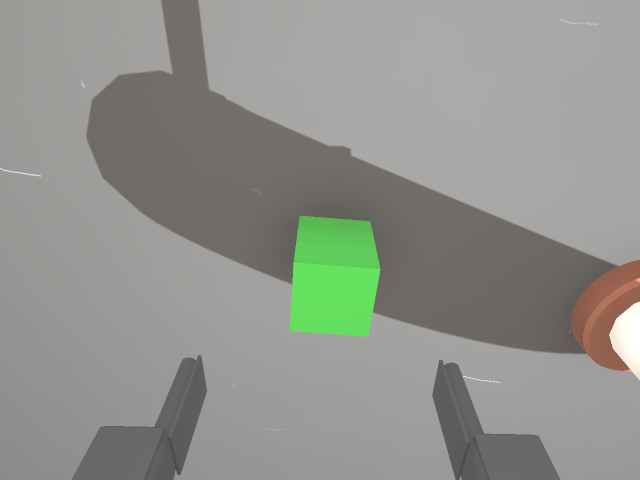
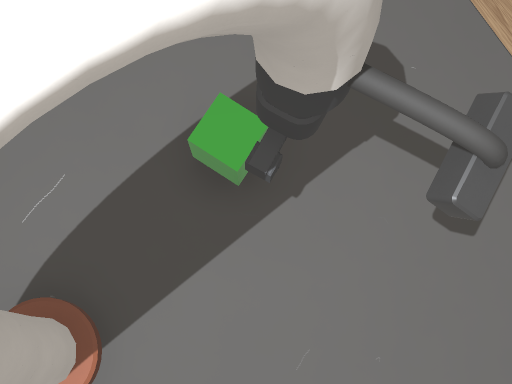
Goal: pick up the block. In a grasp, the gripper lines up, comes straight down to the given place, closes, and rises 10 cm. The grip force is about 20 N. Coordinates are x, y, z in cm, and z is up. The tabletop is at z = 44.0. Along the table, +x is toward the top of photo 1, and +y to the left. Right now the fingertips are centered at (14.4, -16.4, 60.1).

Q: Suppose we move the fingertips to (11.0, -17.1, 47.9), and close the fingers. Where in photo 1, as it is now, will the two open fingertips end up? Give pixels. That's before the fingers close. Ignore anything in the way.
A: (276, 259) and (391, 261)

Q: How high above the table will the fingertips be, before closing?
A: 3.9 cm

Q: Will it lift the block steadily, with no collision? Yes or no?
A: Yes

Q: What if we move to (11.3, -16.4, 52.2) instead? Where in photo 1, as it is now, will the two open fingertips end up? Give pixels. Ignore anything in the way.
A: (253, 297) and (390, 300)

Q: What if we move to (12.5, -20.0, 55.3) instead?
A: (325, 319) and (488, 322)

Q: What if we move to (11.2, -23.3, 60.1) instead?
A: (424, 445) and (632, 450)

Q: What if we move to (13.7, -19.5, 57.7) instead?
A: (312, 337) and (506, 340)

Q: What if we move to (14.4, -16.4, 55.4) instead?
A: (235, 282) and (407, 285)

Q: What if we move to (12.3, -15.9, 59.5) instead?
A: (202, 405) and (406, 409)

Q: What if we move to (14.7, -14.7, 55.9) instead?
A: (187, 282) and (365, 285)

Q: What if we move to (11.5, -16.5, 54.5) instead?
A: (248, 325) and (400, 328)
